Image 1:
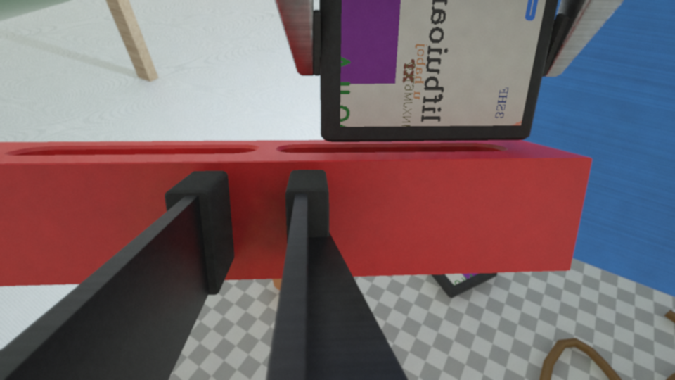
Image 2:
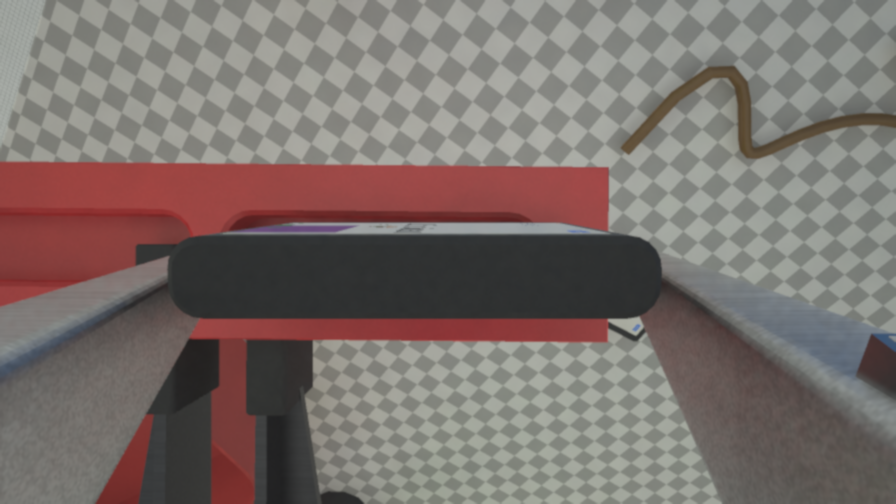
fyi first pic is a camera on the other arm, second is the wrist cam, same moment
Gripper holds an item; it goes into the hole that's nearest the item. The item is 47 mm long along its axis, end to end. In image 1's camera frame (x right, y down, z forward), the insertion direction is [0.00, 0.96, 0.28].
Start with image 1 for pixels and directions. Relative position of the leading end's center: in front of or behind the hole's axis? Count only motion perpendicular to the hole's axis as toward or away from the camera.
Behind
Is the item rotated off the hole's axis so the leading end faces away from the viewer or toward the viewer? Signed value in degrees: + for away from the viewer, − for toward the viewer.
6
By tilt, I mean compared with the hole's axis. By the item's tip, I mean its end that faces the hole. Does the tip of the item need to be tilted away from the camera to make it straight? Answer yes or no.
no
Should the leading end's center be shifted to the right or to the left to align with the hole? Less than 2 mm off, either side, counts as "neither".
Left
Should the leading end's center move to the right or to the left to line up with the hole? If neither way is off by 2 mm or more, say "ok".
Left
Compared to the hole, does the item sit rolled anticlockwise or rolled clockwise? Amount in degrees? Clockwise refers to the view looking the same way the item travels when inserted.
Anticlockwise, 1 degree
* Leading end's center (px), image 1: (424, 137)
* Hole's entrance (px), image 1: (391, 147)
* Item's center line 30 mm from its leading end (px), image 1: (434, 36)
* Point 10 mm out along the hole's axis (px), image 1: (393, 115)
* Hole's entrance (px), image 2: (380, 250)
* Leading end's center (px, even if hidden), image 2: (427, 248)
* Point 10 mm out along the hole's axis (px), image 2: (374, 249)
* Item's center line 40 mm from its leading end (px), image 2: (416, 271)
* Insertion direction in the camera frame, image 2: [0.00, 0.01, 1.00]
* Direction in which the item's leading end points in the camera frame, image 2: [0.00, -0.09, 1.00]
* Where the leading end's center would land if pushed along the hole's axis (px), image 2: (428, 248)
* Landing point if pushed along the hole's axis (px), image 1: (424, 147)
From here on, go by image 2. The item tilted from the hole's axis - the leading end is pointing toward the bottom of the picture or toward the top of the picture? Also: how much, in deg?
Up, 6 degrees
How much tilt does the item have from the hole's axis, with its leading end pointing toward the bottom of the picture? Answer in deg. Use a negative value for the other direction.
-6
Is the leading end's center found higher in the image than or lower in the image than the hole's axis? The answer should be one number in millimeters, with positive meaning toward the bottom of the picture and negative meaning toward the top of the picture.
0
